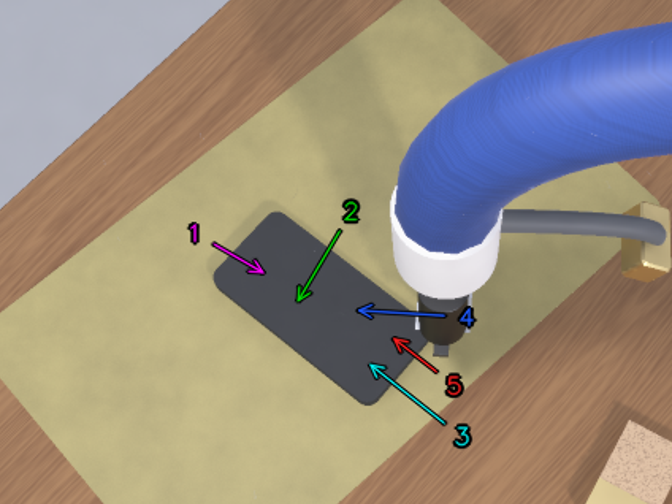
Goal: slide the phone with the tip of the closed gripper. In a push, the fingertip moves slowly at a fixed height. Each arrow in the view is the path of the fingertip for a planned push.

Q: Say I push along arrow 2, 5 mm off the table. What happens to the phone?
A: It slides, and turns counterclockwise by about 25° (seen from above).

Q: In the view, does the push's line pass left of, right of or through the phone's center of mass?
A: Left of it

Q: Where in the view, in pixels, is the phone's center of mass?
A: (321, 306)

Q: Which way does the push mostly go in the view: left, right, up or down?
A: down

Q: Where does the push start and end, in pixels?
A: From (339, 230) to (298, 300)
